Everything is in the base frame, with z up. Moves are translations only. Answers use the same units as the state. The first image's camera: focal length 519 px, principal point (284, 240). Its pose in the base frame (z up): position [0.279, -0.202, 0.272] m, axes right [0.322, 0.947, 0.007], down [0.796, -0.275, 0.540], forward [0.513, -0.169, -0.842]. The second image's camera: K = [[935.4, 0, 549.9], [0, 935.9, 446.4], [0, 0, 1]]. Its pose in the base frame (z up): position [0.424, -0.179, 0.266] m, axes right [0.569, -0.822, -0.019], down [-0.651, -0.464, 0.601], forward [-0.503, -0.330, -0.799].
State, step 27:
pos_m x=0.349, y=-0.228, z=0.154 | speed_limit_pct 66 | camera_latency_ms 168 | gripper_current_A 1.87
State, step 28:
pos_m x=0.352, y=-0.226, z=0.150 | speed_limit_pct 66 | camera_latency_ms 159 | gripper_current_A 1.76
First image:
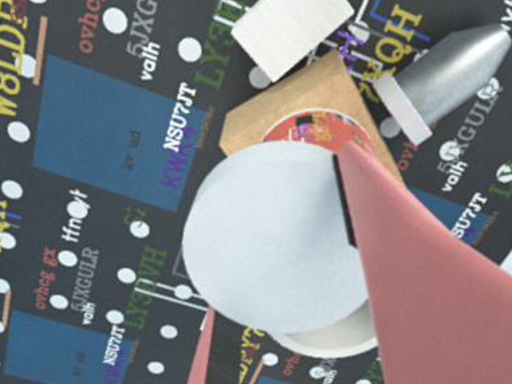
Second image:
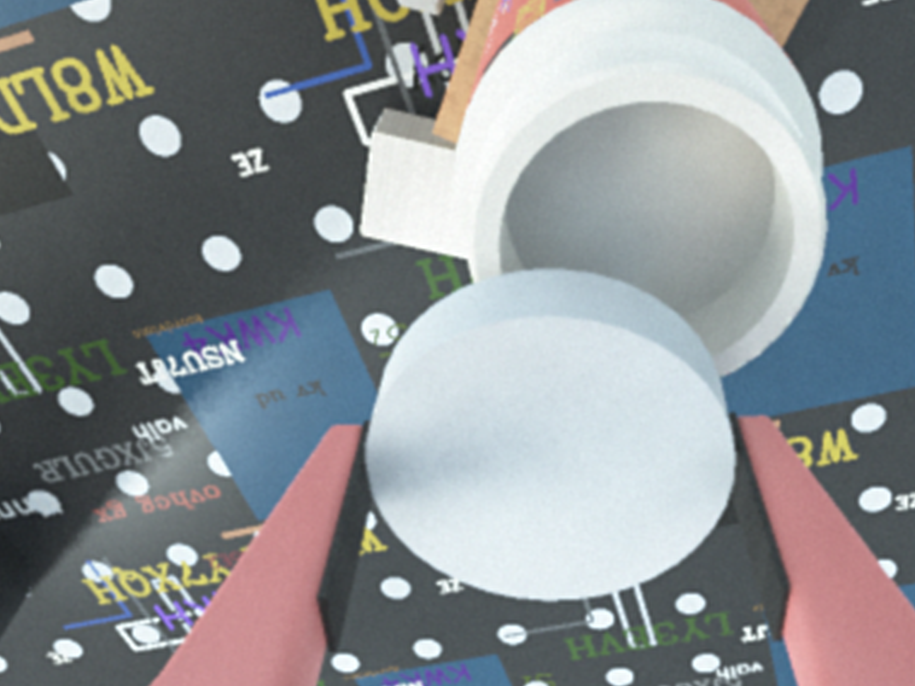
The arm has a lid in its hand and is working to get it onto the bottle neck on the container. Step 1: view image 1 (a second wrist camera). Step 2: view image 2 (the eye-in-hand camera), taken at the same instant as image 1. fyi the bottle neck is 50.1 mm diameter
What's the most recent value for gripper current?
1.76 A
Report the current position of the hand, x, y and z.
x=0.352, y=-0.226, z=0.150
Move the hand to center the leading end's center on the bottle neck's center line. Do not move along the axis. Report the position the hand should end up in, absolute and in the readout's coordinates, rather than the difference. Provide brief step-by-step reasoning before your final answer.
Now at x=0.352, y=-0.226, z=0.150
Move by x=0.031, y=0.006, z=0.000
x: 0.352 + 0.031 = 0.383
y: -0.226 + 0.006 = -0.220
z: 0.150 + 0.000 = 0.150
Answer: x=0.383, y=-0.220, z=0.150
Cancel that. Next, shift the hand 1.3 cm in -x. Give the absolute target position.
x=0.339, y=-0.226, z=0.150
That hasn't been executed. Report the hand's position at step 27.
x=0.349, y=-0.228, z=0.154
